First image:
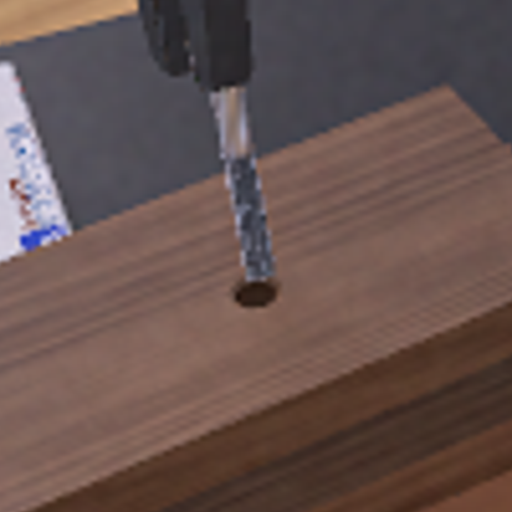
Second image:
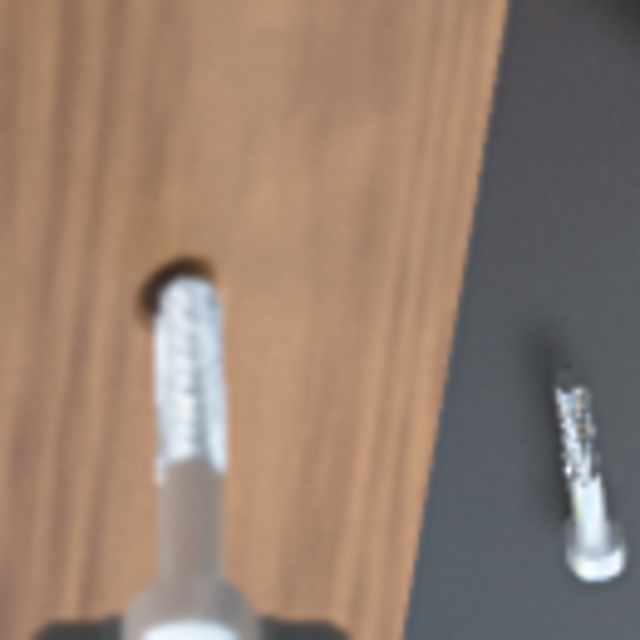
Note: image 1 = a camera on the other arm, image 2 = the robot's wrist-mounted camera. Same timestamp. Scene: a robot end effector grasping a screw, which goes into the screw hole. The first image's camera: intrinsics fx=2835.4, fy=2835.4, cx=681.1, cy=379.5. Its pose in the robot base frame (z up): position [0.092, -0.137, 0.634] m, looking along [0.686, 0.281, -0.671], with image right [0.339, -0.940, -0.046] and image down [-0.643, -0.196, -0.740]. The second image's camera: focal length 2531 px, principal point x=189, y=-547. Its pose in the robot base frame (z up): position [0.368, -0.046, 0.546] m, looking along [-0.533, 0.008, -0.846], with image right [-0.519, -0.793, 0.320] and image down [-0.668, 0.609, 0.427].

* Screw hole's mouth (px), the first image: x=255, y=291
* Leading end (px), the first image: x=261, y=274
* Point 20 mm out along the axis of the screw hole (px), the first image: x=223, y=126
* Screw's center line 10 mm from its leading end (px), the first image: x=243, y=177
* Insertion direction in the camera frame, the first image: [0.05, 0.74, 0.67]
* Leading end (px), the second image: x=191, y=303
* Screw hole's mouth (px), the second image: x=181, y=295
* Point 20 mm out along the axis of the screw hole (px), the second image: x=327, y=620
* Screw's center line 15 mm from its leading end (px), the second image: x=191, y=521
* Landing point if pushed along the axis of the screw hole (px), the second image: x=181, y=281
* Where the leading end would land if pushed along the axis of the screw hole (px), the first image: x=263, y=287
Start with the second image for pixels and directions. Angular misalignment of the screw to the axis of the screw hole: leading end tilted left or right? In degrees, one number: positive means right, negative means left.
+15
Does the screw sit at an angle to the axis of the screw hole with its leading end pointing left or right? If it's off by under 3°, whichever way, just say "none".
Right
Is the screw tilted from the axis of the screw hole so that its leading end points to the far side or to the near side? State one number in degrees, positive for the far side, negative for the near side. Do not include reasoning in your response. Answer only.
+14
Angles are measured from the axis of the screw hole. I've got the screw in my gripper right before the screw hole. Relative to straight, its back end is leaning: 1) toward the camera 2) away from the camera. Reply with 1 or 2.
1
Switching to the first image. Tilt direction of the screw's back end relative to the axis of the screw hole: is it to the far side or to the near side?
Far side
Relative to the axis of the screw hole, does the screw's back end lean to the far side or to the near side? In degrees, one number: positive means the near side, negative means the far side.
-20
